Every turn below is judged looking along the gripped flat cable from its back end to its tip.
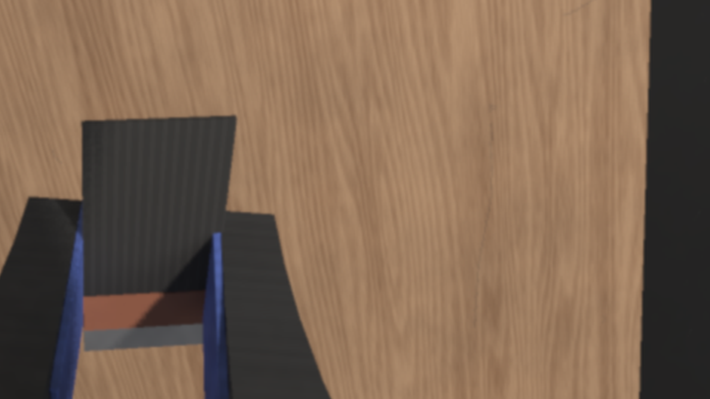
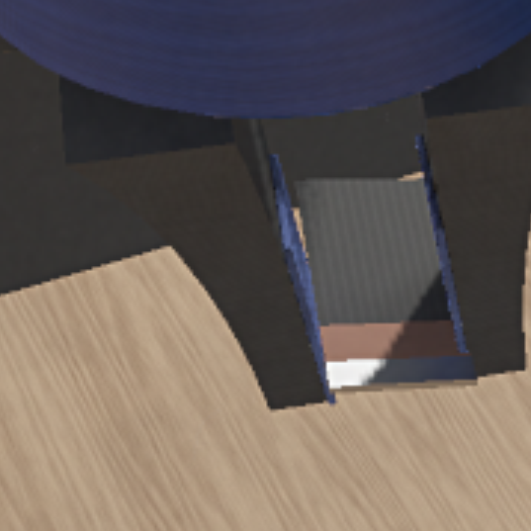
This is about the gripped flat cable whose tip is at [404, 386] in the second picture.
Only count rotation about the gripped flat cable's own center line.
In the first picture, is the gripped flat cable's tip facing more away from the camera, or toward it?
Away

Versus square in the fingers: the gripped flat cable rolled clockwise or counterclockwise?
Counterclockwise
